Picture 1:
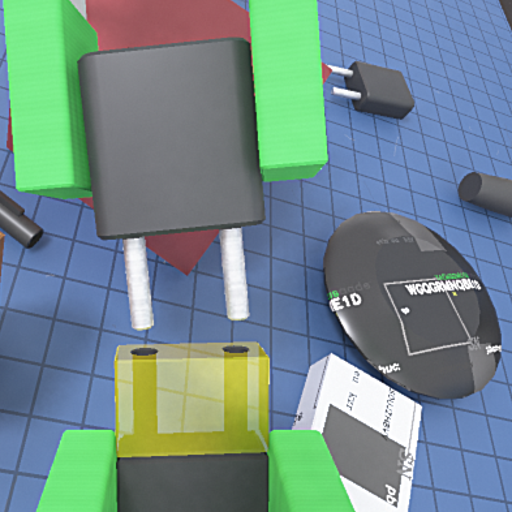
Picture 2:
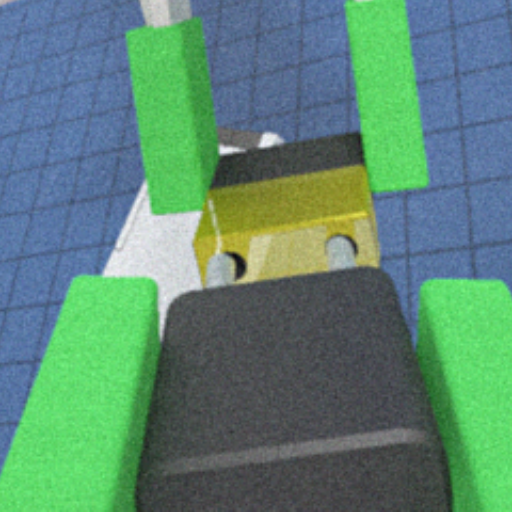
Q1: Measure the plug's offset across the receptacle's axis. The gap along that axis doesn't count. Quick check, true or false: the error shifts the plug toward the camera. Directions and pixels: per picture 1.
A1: True

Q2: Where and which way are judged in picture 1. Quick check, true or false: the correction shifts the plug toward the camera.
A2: False

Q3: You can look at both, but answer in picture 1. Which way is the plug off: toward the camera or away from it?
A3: Toward the camera, 4.1 mm.

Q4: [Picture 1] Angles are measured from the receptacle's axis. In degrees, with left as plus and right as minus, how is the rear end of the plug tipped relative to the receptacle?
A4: +5°

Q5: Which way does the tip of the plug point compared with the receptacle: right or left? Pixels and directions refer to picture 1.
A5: Right

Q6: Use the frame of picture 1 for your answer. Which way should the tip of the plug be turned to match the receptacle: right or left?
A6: Left
